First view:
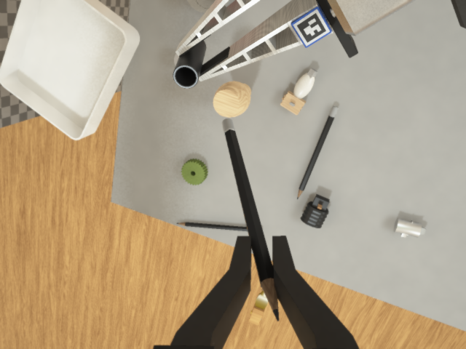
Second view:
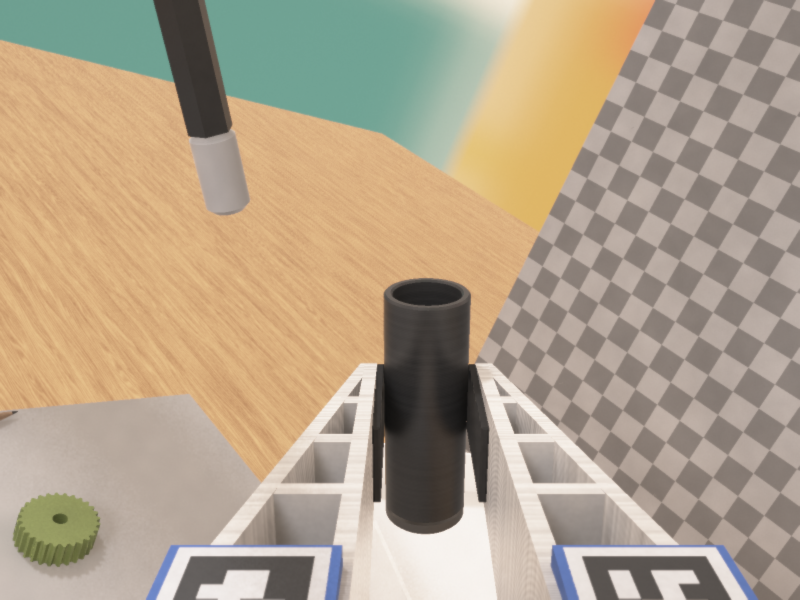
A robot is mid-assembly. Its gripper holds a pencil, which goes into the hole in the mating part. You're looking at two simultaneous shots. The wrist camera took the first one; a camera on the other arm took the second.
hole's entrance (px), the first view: (185, 77)
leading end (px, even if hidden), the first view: (227, 122)
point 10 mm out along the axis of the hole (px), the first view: (183, 84)
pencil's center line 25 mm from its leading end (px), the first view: (233, 145)
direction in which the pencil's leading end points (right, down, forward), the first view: [-0.15, -0.63, 0.76]
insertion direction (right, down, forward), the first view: [0.05, -0.65, 0.76]
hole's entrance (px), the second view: (427, 292)
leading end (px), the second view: (229, 208)
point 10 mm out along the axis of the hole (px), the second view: (427, 239)
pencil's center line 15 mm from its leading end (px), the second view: (208, 119)
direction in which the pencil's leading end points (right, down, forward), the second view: [0.10, 0.85, 0.51]
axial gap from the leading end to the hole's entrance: 18 mm
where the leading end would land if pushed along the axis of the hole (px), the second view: (238, 310)
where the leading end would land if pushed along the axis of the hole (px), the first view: (228, 107)

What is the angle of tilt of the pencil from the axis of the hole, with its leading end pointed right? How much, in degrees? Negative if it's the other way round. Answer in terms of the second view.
6.8

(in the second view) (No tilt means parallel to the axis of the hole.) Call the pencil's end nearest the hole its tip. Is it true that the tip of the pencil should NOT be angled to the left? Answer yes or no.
no

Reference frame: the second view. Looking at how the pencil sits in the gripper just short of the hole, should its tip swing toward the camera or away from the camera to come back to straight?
Its tip should swing 8.9° toward the camera.

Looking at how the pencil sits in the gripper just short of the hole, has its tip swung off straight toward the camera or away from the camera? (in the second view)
Its tip has swung 8.9° away from the camera.

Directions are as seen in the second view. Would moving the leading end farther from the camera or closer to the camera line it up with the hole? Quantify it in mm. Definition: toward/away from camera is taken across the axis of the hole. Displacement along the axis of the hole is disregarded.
6 mm farther

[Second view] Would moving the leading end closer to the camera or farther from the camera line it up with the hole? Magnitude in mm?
6 mm farther

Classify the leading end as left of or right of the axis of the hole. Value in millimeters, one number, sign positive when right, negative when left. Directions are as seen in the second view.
-34

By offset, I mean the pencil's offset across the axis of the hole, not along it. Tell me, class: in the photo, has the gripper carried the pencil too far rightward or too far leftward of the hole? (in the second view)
It has carried it too far leftward.

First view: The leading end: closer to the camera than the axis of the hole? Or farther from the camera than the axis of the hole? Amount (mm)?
15 mm farther

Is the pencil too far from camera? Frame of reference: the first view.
Yes
